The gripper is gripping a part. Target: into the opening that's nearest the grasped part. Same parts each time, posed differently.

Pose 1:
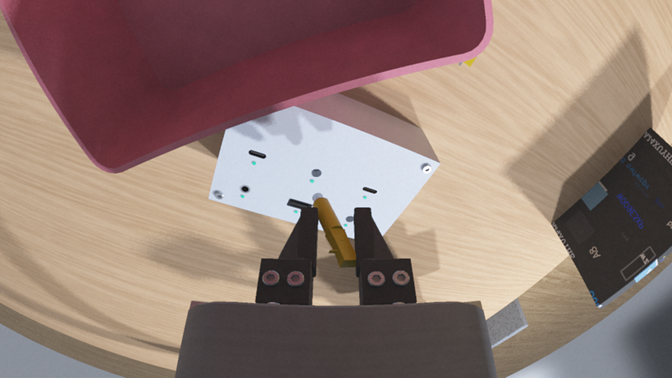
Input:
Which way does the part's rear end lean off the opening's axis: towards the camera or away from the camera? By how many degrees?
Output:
0°
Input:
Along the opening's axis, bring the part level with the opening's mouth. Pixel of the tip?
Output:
[316, 165]
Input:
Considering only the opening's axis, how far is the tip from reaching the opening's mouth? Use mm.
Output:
22.3 mm

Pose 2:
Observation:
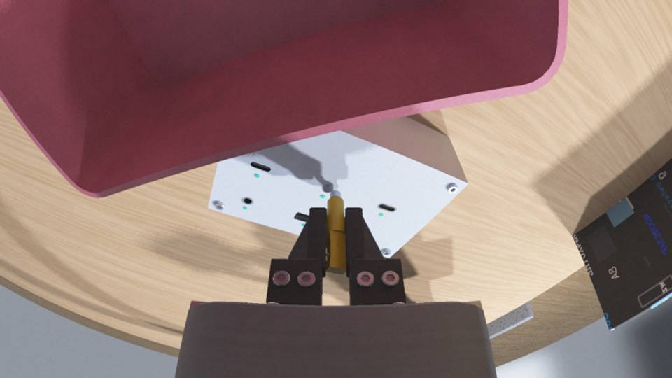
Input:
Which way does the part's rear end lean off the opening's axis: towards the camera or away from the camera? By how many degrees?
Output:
away, 1°
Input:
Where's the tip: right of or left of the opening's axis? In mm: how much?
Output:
right, 3.4 mm
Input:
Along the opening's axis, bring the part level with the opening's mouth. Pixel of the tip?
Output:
[335, 189]
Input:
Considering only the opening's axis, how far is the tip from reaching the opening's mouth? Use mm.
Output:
2.7 mm

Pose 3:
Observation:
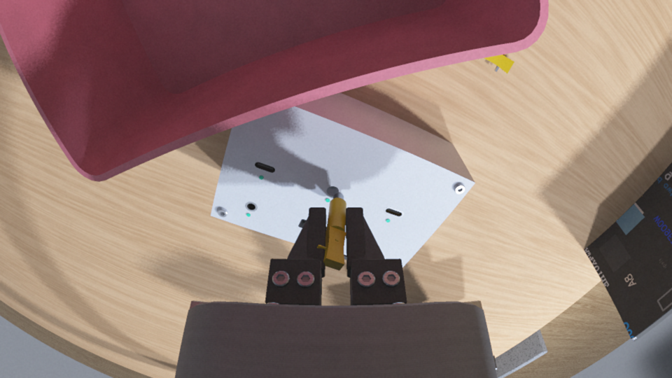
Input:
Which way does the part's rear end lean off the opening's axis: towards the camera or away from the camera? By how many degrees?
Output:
0°
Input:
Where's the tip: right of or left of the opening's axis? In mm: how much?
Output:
right, 2.5 mm
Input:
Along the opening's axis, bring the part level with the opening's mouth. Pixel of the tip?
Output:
[338, 196]
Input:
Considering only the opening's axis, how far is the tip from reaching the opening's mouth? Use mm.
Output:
0.3 mm

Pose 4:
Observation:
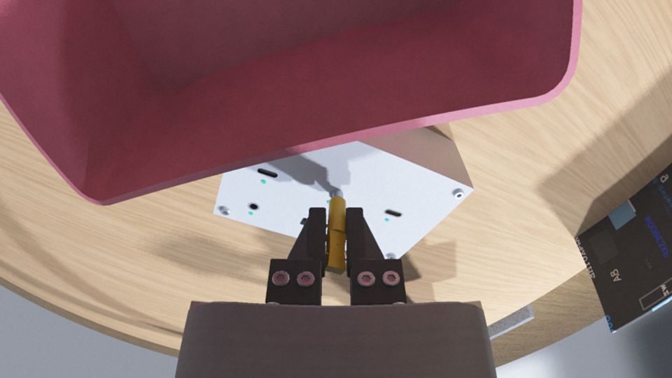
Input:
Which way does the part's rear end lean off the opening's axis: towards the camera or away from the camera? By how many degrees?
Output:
0°
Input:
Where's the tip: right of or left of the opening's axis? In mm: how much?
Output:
right, 1.5 mm
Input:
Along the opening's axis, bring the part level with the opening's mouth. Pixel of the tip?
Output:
[338, 192]
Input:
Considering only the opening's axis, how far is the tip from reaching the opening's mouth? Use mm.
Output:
0.7 mm

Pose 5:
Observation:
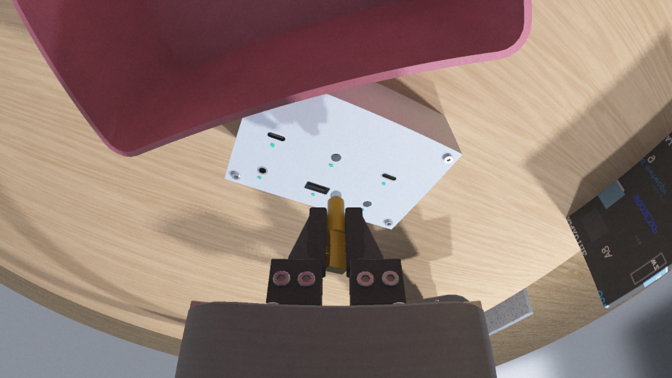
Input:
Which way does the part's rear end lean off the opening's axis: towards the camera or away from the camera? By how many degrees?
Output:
0°
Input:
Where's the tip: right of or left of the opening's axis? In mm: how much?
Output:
0.0 mm
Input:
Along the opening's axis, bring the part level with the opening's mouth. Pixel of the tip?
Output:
[335, 157]
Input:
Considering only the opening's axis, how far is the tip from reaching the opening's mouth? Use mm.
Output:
23.8 mm

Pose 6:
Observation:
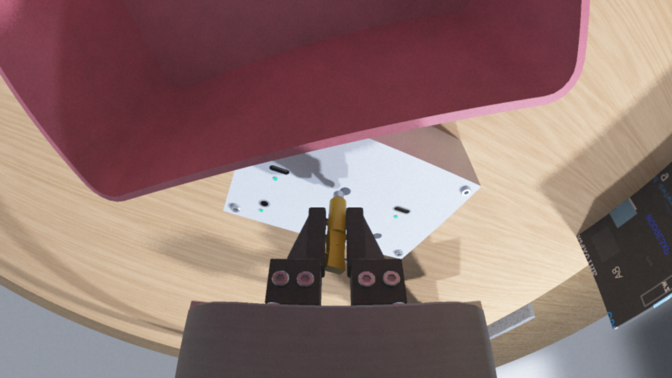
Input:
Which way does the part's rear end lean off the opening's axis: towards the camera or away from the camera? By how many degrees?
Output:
0°
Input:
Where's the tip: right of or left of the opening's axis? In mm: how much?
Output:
left, 2.9 mm
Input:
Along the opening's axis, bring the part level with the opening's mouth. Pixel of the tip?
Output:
[338, 188]
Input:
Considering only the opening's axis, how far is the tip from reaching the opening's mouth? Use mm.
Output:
3.2 mm

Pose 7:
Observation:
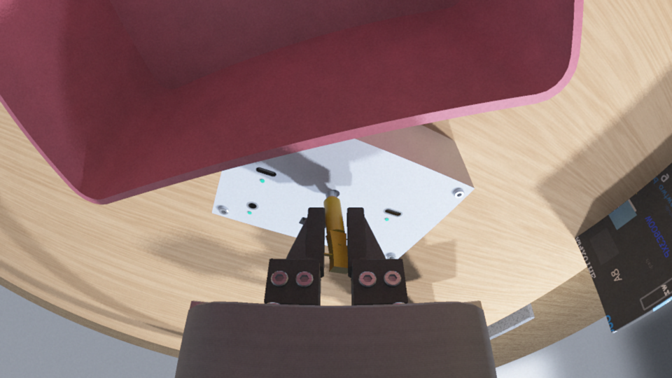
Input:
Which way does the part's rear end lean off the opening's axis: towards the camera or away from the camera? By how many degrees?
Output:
0°
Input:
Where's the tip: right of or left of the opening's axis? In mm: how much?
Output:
left, 1.2 mm
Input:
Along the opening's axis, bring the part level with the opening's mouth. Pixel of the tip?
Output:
[330, 193]
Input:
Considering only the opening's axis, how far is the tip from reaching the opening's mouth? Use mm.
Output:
0.4 mm

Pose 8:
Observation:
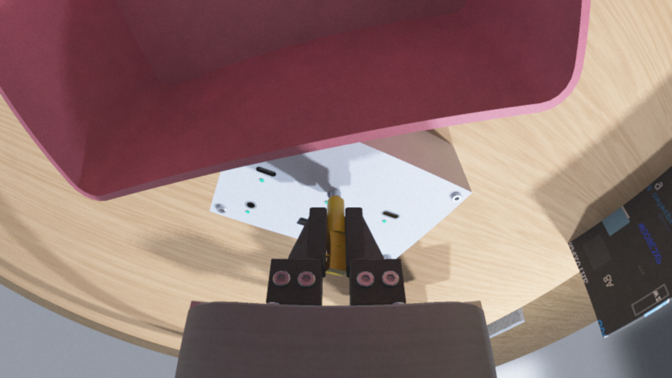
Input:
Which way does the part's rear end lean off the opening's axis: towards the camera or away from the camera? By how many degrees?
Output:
away, 3°
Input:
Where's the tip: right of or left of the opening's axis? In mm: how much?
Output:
right, 1.3 mm
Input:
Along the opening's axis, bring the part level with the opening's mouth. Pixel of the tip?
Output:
[335, 192]
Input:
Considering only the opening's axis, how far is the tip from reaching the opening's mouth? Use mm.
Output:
0.3 mm
